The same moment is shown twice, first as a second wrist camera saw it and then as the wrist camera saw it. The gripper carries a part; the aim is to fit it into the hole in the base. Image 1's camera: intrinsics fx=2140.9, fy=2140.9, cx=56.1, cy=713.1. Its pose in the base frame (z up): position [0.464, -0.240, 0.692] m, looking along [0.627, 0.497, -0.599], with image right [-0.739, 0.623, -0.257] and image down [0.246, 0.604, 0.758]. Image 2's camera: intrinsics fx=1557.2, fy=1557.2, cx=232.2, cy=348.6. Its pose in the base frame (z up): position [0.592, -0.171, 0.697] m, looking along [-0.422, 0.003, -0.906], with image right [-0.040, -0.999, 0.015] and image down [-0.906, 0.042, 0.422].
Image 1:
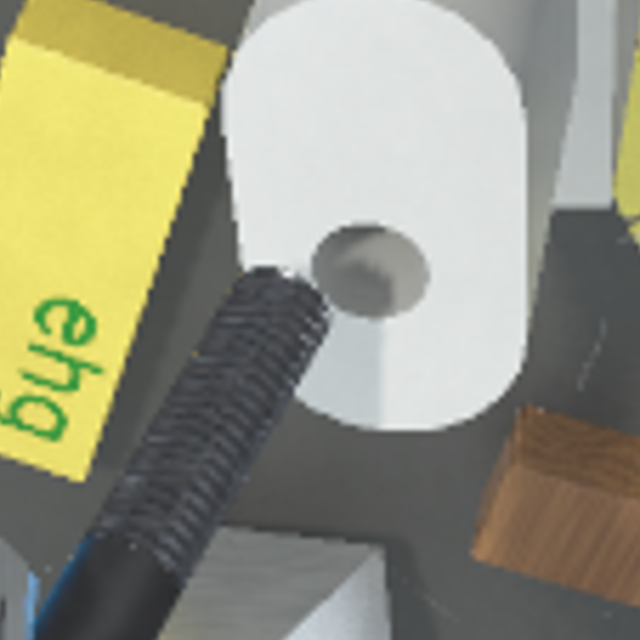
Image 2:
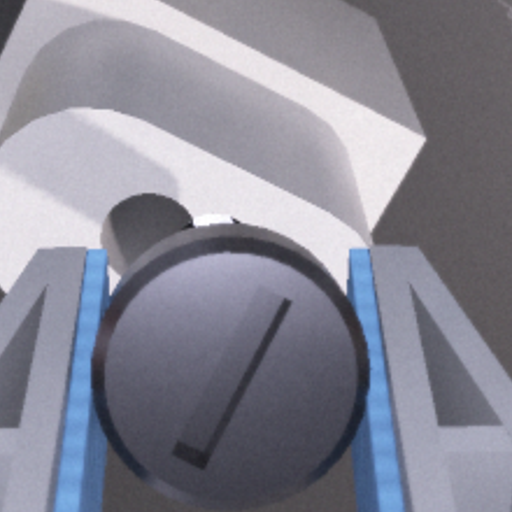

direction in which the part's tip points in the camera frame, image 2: [-0.03, -0.18, 0.98]
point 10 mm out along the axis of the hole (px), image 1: [347, 358]
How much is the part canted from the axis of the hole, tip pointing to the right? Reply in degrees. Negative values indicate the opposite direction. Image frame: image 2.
0
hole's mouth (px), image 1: [370, 272]
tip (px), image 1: [283, 303]
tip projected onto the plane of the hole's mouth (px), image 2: [214, 220]
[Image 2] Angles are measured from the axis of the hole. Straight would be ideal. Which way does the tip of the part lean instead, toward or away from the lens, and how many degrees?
Away from the lens, 14°
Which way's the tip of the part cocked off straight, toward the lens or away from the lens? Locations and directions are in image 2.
Away
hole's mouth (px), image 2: [149, 240]
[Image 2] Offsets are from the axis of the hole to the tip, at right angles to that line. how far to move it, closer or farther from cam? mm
farther, 2 mm
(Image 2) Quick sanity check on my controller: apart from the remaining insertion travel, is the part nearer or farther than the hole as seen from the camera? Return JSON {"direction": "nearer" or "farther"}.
{"direction": "nearer"}
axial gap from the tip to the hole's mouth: 9 mm
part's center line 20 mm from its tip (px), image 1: [166, 506]
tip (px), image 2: [215, 258]
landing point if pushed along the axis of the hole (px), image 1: [307, 223]
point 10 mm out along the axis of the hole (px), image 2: [145, 281]
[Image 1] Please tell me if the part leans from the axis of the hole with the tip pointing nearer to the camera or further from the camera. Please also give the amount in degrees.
10° nearer
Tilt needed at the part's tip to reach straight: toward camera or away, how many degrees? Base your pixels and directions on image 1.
Away, 10°
